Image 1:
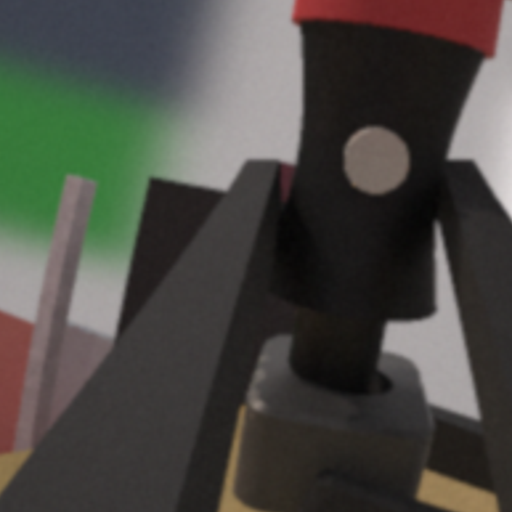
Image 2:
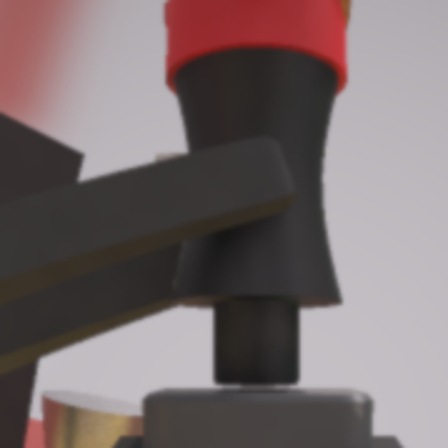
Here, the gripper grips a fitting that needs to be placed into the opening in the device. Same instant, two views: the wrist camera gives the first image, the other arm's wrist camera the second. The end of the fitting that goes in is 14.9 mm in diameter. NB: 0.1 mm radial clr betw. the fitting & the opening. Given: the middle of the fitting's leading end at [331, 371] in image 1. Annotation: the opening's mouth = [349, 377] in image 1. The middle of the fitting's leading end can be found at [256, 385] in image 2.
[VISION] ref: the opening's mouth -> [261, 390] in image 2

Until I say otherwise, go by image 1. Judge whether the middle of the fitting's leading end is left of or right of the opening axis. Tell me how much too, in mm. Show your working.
Tip at [331, 371], opening at [349, 377]
Gap along the axis ≈ 0.8 mm
Pushed straight in, it lands at [330, 375]
Its miss has a component of 18.8 px left
Scale that way ≈ 5.99 px/mm
Offset = 18.8 / 5.99 = 3.1 mm
=> Left, 3.1 mm

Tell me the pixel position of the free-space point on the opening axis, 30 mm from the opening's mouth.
[383, 203]

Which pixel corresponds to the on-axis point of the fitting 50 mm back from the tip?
[387, 71]

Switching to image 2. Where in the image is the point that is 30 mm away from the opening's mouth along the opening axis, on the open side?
[261, 213]

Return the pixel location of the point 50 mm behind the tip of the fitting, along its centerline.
[256, 107]

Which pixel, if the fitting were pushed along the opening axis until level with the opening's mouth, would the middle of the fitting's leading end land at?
[256, 389]
